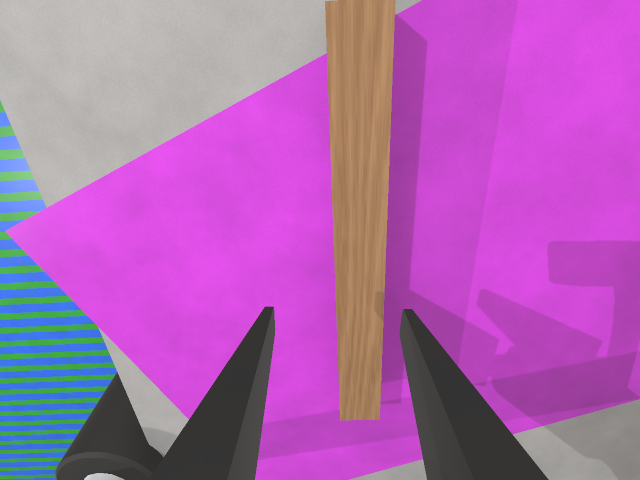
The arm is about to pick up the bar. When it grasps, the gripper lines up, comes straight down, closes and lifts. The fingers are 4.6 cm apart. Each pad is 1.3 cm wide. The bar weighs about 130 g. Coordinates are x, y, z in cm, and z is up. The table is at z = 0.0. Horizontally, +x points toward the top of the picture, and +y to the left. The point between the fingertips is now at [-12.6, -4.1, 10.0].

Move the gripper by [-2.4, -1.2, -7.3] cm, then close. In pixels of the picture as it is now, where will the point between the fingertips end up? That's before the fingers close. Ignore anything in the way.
[354, 269]

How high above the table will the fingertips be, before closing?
2.6 cm

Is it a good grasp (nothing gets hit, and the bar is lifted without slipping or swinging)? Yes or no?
Yes

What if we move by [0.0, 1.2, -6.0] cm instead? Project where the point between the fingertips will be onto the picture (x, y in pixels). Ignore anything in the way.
[310, 242]

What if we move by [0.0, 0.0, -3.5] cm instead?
[335, 268]

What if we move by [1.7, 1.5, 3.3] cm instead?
[285, 349]
